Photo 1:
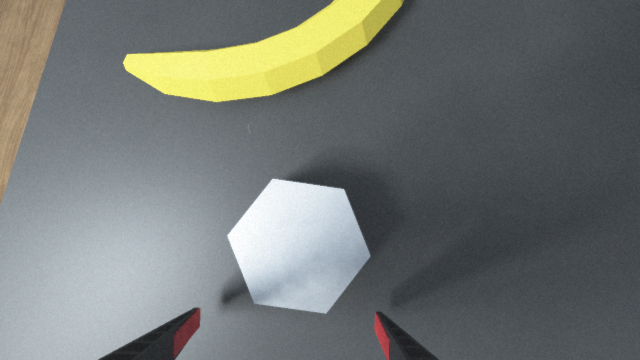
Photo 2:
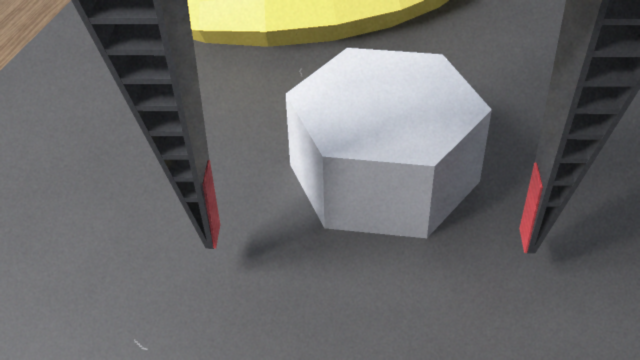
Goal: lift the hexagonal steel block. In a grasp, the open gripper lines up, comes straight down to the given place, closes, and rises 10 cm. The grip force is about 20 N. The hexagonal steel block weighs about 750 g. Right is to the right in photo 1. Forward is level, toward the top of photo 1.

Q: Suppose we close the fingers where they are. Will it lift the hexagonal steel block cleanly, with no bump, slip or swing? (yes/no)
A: no
